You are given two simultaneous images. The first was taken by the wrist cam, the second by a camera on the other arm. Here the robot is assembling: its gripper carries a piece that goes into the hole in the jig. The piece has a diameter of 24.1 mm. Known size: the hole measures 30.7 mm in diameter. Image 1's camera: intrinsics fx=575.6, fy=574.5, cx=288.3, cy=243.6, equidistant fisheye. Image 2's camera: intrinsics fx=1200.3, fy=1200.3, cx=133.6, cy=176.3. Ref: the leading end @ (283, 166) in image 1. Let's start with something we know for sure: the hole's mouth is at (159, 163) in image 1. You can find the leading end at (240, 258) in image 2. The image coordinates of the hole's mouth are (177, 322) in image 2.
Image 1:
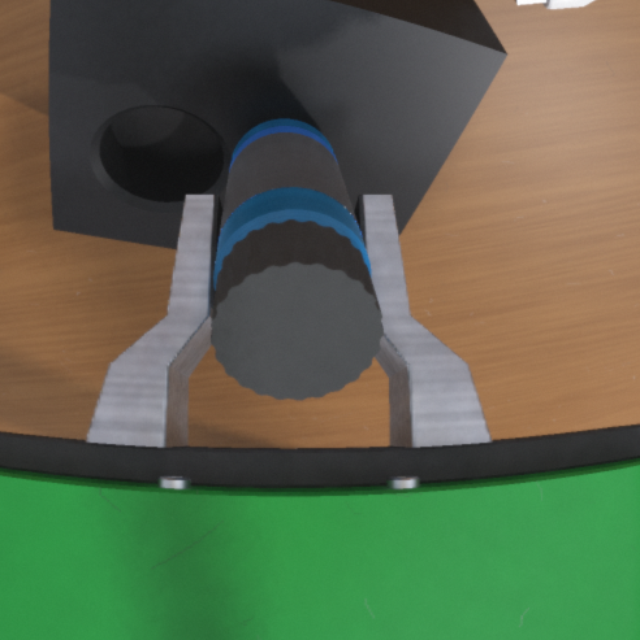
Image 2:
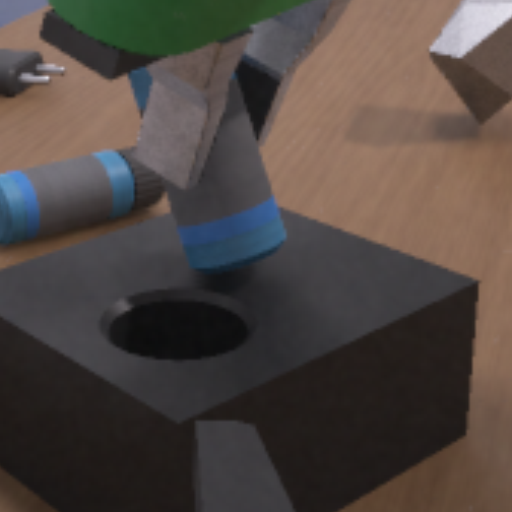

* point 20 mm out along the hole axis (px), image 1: (147, 225)
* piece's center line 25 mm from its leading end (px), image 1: (287, 212)
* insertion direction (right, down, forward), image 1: [-0.02, -0.76, 0.65]
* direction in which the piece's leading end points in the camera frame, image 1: [-0.04, -0.47, 0.88]
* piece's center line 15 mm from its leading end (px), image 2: (221, 199)
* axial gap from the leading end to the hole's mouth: 0.004 m
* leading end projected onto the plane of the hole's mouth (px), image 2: (240, 273)
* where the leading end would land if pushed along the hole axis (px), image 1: (283, 155)
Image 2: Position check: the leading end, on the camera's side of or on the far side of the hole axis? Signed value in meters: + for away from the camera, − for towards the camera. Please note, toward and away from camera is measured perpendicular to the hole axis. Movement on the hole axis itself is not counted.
0.026
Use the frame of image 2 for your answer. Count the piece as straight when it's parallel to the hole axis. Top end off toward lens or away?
away
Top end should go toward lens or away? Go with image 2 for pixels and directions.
toward
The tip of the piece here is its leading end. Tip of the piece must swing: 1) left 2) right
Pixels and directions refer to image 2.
1
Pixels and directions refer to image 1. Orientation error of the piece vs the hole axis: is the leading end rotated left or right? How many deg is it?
2° right
